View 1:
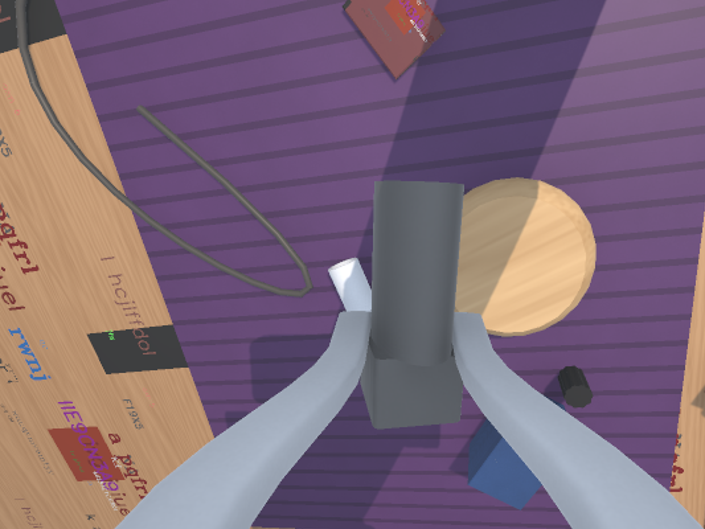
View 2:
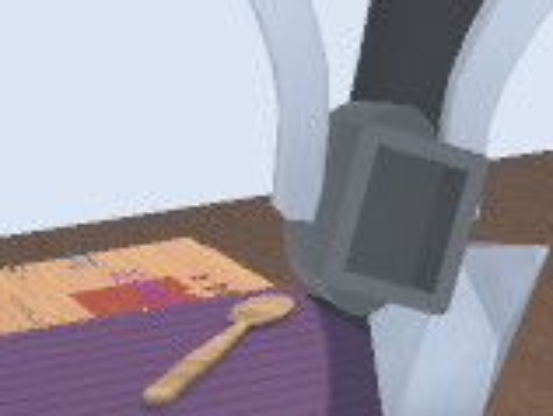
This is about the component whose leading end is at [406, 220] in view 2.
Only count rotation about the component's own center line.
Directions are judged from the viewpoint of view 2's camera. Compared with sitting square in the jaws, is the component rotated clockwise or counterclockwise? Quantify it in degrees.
Clockwise, 13.0°

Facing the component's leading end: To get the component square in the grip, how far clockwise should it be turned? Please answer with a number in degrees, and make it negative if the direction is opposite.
-13.0
